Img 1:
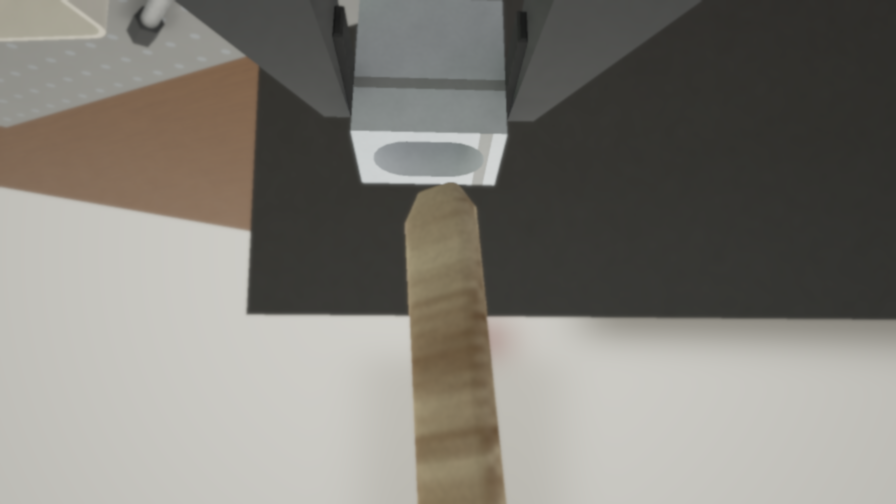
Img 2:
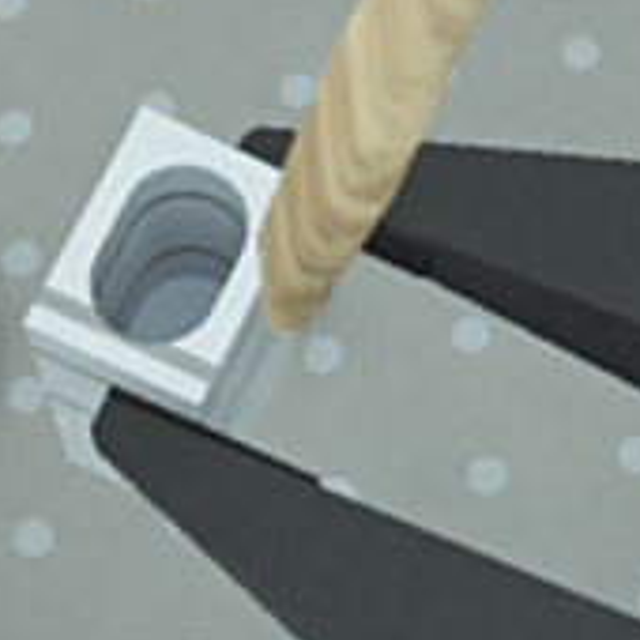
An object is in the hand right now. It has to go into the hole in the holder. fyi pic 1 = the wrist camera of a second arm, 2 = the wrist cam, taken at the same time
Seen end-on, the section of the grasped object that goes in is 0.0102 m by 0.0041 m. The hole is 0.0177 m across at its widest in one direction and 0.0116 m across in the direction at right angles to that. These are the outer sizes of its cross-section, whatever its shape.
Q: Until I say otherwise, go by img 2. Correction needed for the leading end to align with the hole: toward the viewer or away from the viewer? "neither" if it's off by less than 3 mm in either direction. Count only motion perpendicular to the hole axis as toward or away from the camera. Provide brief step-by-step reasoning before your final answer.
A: Img 2: leading end at x=279, y=284, hole at x=170, y=253
Img 1: leading end at x=438, y=191, hole at x=428, y=160
Let g be the gap along the axis, d the offset away from img 2's camera, and s the offset to the right in img 2
s ≈ 9.4 mm
In img 2 it looks -3.3 mm out along the axis: 0.3 g + 0.95 d - 0.07 s = -3.3
In img 1 it looks 4.1 mm out along the axis: 0.88 g + 0.21 d - 0.43 s = 4.1
Solving: g = 10.7 mm, d = -6.2 mm
=> away
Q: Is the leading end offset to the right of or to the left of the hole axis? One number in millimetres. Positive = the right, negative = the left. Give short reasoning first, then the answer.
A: Leading end at x=279, y=284, hole at x=170, y=253
Gap along the axis ≈ 10.7 mm
Pushed straight in, it lands at x=276, y=319
Its miss has a component of 106.1 px to the right
Scale that way ≈ 11.32 px/mm
Offset = 106.1 / 11.32 = 9.4 mm
=> 9.4
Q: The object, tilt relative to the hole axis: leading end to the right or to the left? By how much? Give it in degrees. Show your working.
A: Leading end at x=279, y=284
50 mm back along its center line: x=353, y=140
If it were straight, that would be at x=297, y=54
The difference has a component of 55.3 px to the right
At about 15.99 px/mm, that's 55.3 / 15.99 = 3.5 mm
Its tail end leans asin(3.5 / 50) = 4° that way, so its leading end points to the left
=> left, 4°
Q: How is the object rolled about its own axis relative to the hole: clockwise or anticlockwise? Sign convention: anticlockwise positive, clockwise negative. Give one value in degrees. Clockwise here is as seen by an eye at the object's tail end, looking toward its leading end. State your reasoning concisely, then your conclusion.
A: Across its leading end, its midline runs from x=265, y=285 to x=294, y=283
Matched to the hole, that would run from x=266, y=278 to x=292, y=291
So it's rolled about 32° anticlockwise
=> 32
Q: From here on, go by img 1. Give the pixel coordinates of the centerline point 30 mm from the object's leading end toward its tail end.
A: x=454, y=417
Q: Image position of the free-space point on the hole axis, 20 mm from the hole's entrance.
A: x=427, y=280
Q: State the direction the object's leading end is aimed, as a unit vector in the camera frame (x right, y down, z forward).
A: [-0.07, -0.90, 0.43]
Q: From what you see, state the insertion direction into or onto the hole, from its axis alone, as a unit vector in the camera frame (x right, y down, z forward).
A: [0.00, -0.94, 0.33]
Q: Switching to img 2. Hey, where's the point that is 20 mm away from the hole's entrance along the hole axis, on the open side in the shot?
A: x=163, y=178
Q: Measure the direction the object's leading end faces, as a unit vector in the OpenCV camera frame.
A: [-0.25, 0.12, 0.96]
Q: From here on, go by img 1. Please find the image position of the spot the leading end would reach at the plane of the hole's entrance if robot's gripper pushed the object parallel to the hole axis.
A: x=438, y=122
